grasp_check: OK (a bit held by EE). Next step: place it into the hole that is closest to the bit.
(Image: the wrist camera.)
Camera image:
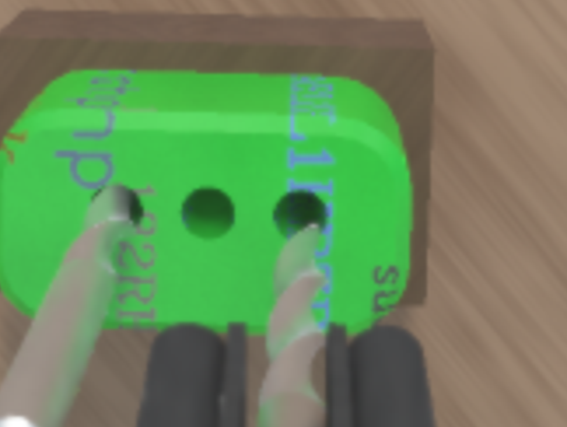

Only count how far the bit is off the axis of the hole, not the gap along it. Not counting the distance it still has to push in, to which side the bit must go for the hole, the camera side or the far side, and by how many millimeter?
To the camera side, 3.6 mm.
